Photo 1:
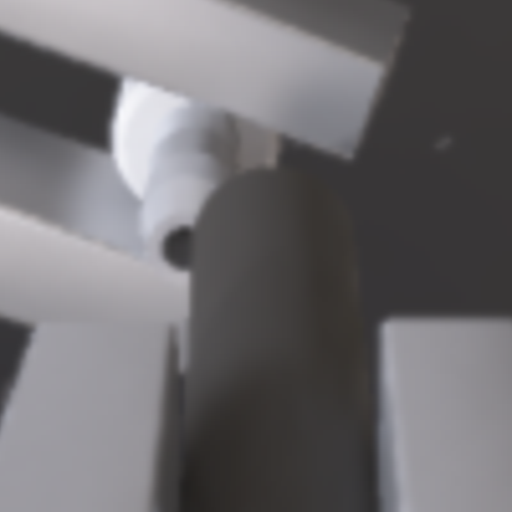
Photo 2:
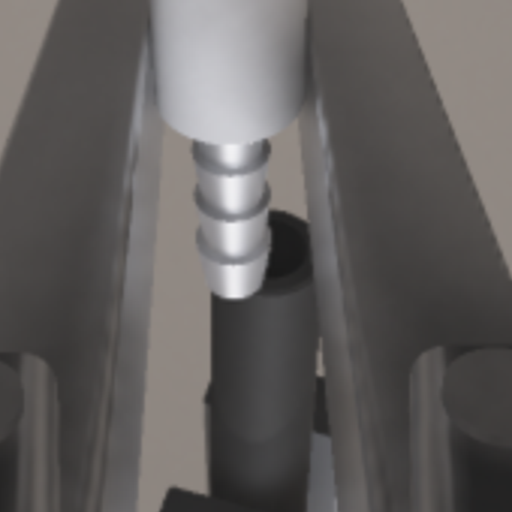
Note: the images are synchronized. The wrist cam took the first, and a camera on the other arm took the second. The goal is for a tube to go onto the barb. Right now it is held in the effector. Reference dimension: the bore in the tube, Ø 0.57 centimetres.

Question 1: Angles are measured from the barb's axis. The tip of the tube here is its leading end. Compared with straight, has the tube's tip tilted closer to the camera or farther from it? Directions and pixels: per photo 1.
Closer to the camera.

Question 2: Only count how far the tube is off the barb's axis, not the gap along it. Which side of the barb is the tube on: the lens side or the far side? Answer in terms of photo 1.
the lens side

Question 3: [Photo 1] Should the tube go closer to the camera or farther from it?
Farther

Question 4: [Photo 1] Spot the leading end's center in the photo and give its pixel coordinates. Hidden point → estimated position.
(272, 238)

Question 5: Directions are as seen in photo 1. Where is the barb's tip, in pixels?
(185, 249)

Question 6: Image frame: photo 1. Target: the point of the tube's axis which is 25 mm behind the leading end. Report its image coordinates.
(279, 483)

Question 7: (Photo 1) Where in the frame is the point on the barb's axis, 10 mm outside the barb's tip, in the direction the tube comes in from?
(177, 327)

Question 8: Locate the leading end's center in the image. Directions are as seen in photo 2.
(268, 248)

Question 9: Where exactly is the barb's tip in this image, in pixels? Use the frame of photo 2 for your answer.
(234, 276)

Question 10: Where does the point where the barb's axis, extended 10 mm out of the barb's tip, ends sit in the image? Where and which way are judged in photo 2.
(236, 371)

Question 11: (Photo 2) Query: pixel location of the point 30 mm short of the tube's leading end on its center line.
(258, 495)

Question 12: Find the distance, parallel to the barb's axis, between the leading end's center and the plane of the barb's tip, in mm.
2 mm

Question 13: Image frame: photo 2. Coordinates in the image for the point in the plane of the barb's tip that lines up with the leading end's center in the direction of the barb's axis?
(268, 233)

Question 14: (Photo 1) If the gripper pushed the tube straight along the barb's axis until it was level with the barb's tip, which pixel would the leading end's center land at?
(273, 227)
